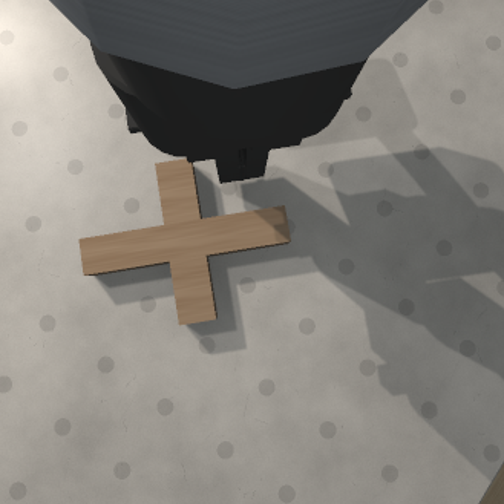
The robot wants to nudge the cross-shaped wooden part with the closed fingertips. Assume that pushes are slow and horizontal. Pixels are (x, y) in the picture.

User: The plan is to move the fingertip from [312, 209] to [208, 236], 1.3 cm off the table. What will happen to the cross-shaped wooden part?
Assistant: It slides along with almost no turn.
